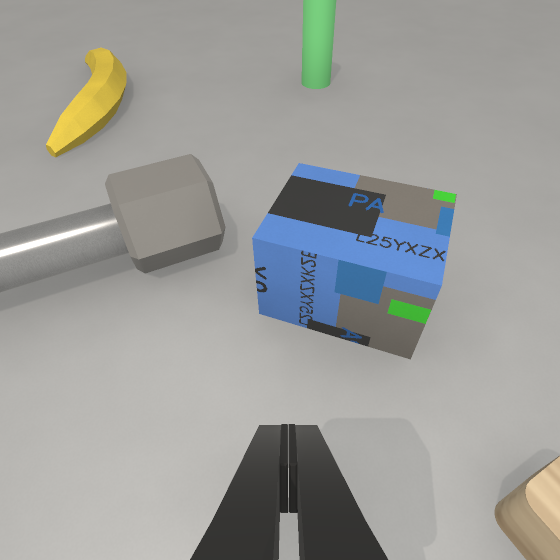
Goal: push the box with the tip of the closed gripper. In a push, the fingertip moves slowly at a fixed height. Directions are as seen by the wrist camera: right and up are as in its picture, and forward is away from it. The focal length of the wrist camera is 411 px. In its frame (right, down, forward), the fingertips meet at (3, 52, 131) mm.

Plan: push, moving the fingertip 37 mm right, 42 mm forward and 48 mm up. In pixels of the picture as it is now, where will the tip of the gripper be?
(373, 288)

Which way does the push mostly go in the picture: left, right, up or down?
up

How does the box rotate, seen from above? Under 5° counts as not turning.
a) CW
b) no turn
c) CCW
c

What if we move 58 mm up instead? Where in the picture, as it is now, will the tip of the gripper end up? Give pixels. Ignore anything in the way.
(288, 259)

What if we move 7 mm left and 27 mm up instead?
(267, 357)

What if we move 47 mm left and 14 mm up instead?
(139, 398)

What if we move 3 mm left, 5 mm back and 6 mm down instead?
(277, 470)
